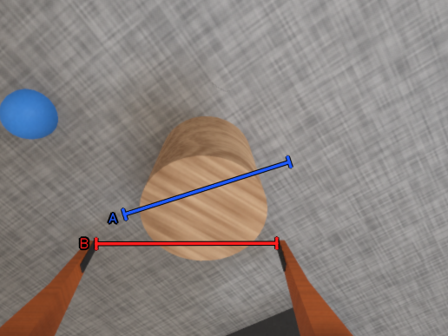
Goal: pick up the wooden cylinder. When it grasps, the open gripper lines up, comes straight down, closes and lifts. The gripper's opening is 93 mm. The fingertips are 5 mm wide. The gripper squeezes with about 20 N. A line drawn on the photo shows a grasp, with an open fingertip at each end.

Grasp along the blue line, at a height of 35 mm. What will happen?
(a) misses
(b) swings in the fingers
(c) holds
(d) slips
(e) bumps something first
c
